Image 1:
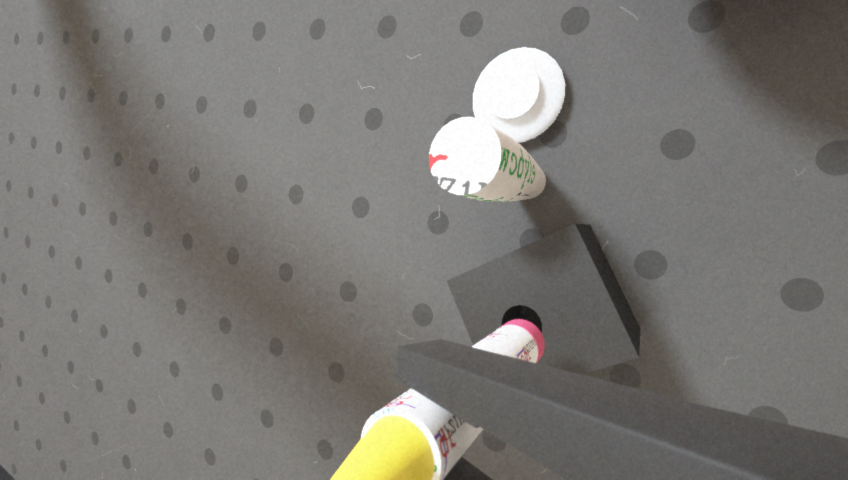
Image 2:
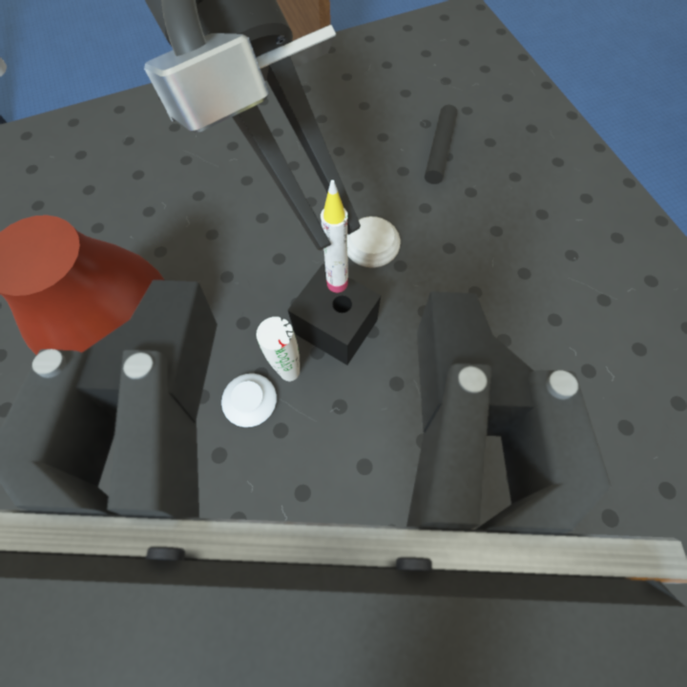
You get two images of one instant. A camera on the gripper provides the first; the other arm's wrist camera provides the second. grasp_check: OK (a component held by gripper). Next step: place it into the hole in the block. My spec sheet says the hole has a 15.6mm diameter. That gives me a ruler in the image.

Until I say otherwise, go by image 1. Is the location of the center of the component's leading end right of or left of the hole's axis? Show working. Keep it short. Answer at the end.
Leading end at [521, 341], hole at [521, 325]
Gap along the axis ≈ 22.9 mm
Pushed straight in, it lands at [537, 327]
Its miss has a component of 16.1 px right
Scale that way ≈ 2.68 px/mm
Offset = 16.1 / 2.68 = 6.0 mm
Final answer: right
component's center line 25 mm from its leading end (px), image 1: [498, 363]
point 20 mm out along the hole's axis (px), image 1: [506, 337]
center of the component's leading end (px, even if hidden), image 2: [337, 284]
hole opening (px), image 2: [342, 304]
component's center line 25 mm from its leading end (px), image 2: [336, 265]
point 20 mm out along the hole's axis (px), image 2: [341, 291]
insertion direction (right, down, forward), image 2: [0.01, 0.38, 0.92]
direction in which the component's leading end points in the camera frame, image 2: [0.01, 0.38, 0.92]
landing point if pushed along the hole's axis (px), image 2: [338, 298]

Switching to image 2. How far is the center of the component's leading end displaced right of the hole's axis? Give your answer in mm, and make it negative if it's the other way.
-3.0

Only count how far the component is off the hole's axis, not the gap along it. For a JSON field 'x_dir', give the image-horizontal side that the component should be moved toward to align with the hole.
right
